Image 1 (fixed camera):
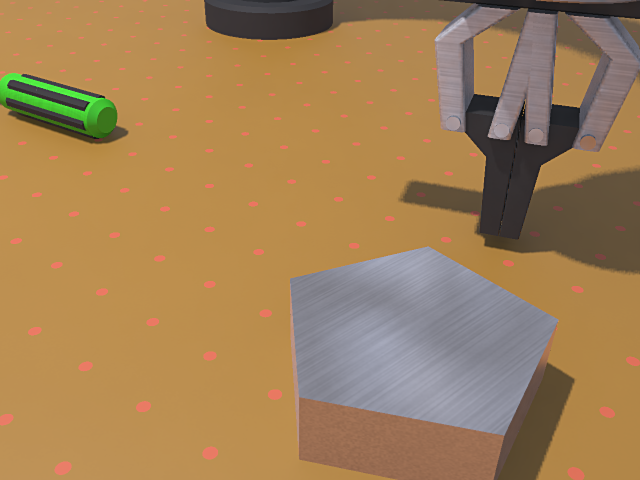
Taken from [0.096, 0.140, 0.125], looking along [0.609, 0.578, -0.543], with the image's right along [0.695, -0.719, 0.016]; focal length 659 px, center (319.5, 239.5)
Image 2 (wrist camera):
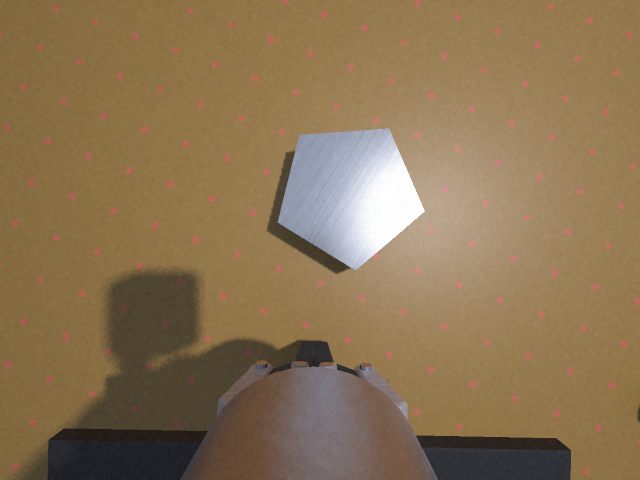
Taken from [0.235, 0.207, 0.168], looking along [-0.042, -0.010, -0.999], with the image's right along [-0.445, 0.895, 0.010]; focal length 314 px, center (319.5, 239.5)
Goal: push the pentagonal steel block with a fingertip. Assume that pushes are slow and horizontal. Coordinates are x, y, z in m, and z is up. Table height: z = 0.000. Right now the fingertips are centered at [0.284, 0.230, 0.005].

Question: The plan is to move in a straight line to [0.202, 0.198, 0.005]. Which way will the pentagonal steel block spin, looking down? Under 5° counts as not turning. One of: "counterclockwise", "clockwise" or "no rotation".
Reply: clockwise

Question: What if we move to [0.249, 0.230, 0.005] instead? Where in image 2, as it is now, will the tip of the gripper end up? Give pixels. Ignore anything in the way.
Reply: [344, 298]

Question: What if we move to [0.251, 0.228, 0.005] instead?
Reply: [340, 299]

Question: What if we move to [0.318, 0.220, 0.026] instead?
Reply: [260, 436]

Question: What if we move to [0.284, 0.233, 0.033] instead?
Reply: [319, 385]

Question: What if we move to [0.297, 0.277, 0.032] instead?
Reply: [400, 460]
